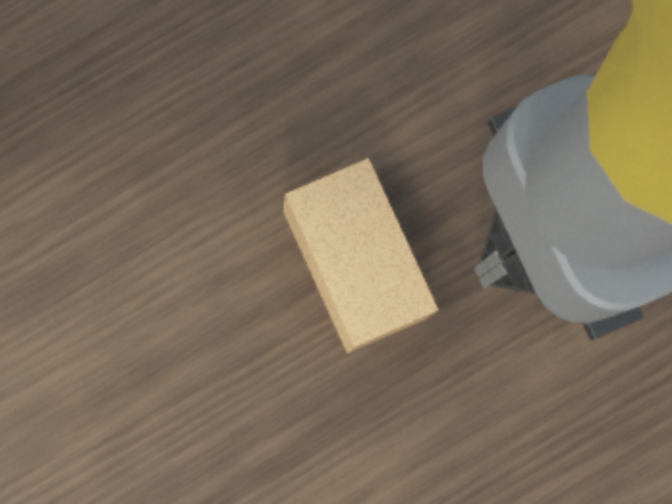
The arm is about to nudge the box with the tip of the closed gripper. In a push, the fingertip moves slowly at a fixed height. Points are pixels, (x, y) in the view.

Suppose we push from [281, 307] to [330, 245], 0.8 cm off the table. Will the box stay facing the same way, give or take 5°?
No.
